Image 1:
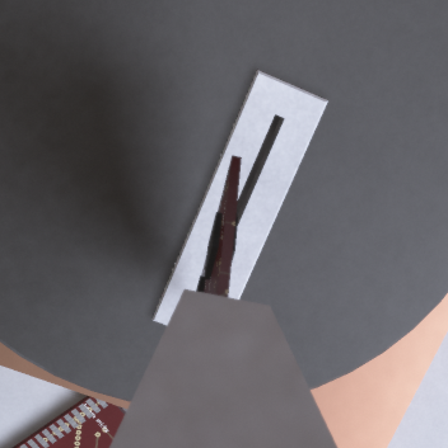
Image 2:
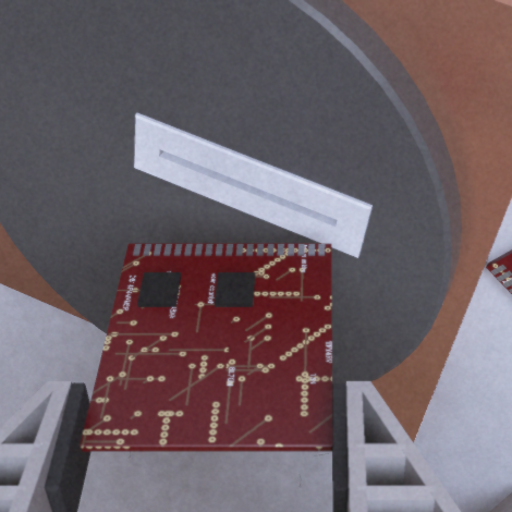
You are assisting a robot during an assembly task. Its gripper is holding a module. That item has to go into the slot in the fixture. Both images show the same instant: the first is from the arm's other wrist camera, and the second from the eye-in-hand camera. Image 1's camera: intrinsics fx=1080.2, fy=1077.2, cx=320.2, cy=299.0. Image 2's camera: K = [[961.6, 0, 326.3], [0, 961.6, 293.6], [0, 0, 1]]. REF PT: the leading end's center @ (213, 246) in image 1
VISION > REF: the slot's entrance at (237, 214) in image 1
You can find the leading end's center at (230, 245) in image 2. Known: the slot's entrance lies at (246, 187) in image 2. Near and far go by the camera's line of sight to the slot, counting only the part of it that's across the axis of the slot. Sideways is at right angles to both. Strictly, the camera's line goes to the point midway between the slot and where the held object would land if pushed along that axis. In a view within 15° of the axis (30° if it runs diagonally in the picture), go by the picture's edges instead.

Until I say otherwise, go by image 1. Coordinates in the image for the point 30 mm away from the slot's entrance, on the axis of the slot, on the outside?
(241, 267)
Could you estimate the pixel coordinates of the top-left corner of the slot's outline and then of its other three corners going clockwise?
(275, 114), (284, 118), (201, 308), (192, 304)
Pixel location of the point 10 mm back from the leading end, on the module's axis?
(208, 283)
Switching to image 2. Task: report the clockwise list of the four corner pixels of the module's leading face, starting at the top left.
(129, 242), (330, 242), (330, 248), (130, 248)
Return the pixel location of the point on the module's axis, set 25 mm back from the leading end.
(219, 335)
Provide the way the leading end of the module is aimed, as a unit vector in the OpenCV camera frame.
[0.00, -0.67, 0.74]
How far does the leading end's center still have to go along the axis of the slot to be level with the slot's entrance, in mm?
13.7 mm
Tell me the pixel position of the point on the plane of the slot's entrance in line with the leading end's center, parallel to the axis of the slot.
(259, 206)
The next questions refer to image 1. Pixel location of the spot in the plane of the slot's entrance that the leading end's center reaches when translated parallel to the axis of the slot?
(213, 223)
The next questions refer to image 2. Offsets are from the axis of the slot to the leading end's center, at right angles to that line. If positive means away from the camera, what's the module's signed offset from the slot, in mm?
+2.0 mm
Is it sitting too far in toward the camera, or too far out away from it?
Too far out away from it
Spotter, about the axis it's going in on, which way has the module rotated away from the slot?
Counterclockwise
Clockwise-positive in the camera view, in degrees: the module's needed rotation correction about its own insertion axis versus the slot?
10°
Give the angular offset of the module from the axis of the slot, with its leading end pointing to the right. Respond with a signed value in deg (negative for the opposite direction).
-18
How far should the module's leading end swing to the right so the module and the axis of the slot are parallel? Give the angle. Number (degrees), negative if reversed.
18
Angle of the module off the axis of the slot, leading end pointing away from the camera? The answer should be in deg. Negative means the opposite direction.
12
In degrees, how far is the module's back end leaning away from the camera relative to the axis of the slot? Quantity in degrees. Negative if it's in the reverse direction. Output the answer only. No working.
-12
